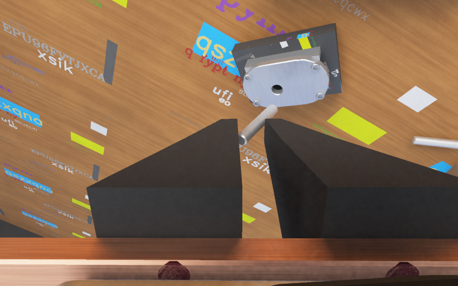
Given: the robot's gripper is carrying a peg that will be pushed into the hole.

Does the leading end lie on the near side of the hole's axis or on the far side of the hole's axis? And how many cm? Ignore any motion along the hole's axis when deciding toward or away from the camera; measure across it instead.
0.06 cm to the near side
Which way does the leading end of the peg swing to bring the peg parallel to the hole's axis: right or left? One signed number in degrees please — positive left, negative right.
17
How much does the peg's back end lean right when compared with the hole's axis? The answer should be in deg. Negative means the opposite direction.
-17
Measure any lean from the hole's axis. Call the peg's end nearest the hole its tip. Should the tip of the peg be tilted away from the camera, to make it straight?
No
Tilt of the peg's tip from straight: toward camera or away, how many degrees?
Away, 12°
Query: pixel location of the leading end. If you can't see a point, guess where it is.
(273, 108)
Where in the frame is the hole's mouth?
(276, 89)
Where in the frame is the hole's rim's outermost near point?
(278, 85)
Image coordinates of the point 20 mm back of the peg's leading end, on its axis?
(256, 125)
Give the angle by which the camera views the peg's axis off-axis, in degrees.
34
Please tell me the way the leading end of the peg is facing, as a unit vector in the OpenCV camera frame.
[0.51, -0.48, 0.71]
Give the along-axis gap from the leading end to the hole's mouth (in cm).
1.66
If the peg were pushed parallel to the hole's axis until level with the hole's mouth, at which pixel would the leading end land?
(278, 89)
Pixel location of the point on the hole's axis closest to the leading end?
(272, 109)
